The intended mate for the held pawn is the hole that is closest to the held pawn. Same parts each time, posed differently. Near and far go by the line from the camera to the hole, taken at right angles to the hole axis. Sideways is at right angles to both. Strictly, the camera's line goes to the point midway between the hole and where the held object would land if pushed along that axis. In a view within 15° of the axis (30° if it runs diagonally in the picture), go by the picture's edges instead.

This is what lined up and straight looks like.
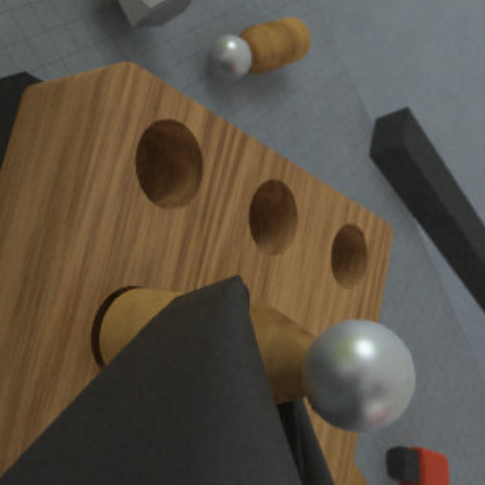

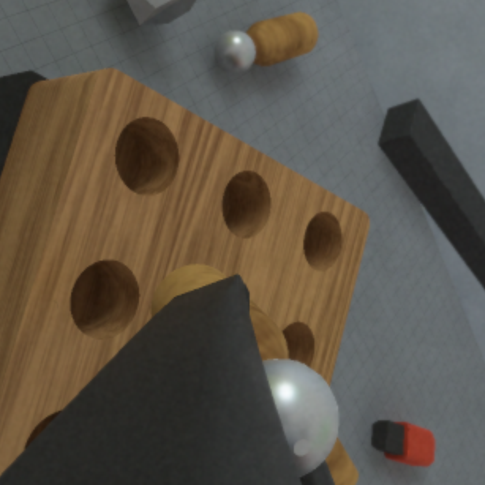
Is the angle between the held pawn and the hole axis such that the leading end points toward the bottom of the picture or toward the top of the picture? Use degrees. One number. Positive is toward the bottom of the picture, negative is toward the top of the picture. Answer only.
-15

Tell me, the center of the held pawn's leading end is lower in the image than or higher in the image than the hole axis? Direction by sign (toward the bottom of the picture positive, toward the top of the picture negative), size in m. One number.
-0.0037

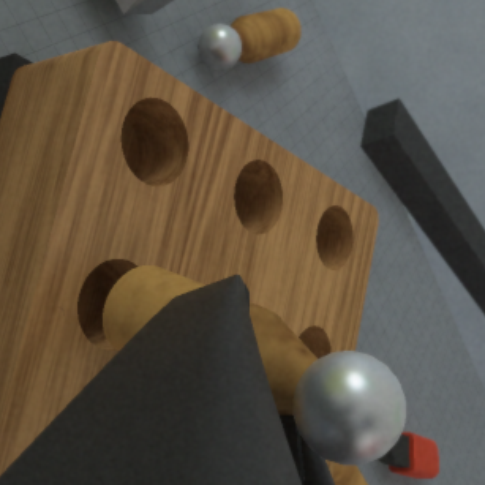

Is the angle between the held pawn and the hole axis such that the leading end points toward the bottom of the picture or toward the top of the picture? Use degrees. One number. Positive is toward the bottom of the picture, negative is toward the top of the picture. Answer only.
-11

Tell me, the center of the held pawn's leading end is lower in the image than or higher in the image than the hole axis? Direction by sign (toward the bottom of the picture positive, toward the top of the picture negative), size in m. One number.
0.0003

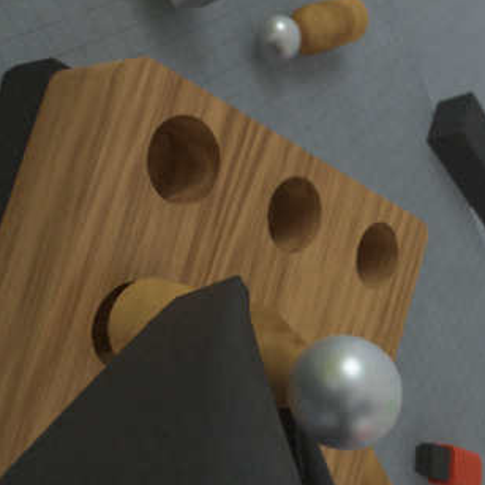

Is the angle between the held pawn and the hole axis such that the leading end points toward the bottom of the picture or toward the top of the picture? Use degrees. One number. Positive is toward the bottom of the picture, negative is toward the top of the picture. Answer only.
0

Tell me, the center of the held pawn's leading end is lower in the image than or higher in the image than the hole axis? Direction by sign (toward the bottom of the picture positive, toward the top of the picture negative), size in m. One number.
-0.0021

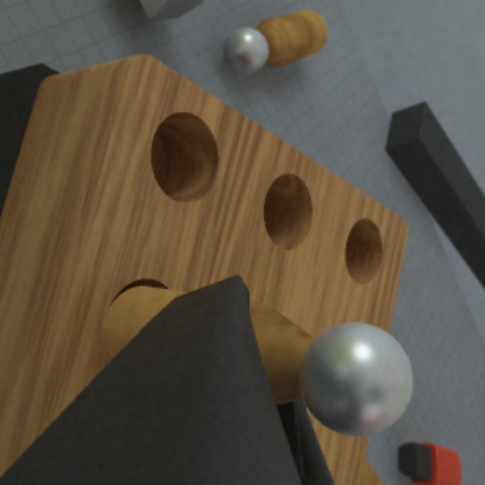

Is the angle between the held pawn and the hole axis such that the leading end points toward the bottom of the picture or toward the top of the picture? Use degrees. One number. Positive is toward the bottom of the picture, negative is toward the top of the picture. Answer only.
0

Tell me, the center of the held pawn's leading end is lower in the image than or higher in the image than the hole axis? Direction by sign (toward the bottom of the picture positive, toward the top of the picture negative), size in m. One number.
0.0016

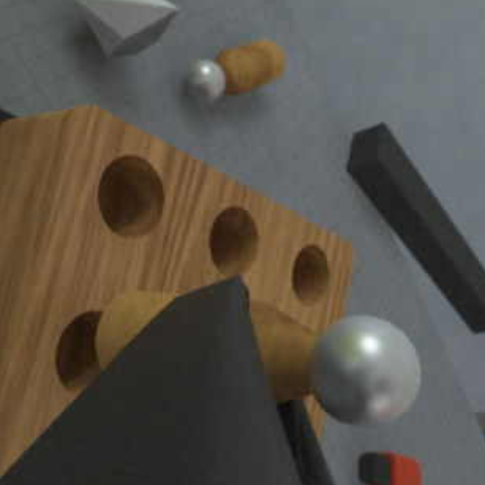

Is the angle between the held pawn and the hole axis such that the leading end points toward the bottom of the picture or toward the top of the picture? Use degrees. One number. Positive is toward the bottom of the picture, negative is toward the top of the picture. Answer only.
2

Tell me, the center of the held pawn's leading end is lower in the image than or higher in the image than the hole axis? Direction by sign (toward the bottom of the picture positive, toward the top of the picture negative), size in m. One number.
-0.0055

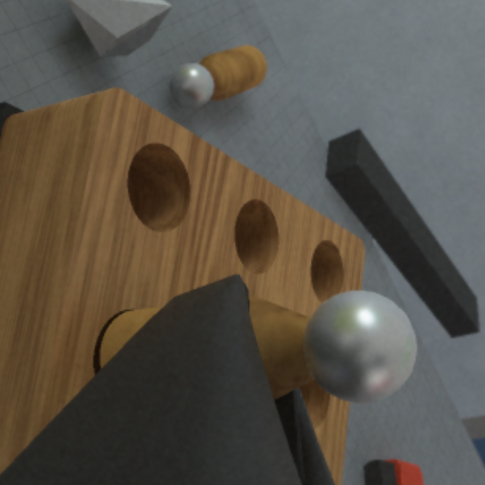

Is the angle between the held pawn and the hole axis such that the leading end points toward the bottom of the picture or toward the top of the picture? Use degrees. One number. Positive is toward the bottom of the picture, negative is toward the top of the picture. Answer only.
5

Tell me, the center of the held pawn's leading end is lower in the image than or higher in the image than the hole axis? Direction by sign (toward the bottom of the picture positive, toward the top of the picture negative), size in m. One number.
-0.0002

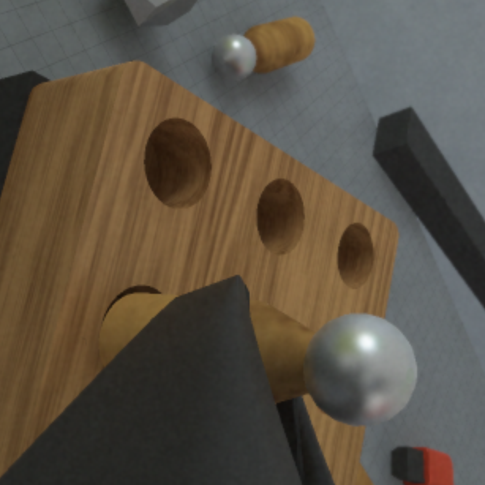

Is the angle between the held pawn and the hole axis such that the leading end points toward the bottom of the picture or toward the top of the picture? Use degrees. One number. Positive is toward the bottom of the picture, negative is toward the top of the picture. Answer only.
2

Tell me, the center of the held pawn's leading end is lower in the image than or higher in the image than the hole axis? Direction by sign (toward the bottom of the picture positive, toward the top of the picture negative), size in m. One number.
0.0016
